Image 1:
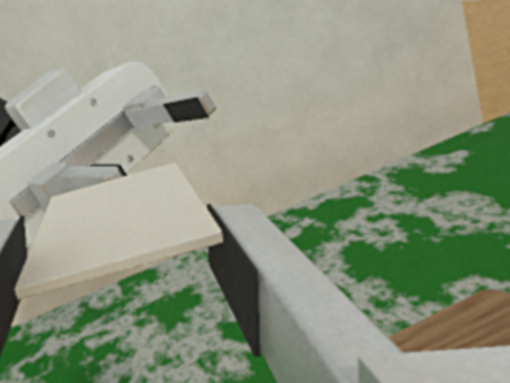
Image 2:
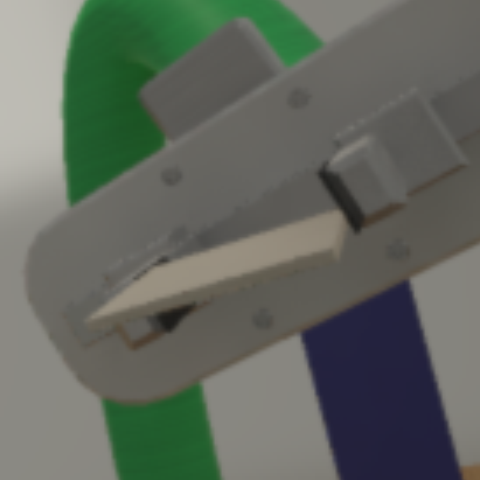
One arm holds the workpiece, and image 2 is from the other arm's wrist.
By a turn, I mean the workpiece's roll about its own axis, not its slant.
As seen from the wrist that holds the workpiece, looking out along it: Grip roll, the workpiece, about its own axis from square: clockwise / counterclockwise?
Counterclockwise
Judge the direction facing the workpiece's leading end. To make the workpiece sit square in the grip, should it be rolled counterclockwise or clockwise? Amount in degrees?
Counterclockwise, 13 degrees
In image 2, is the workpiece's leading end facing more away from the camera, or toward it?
Toward
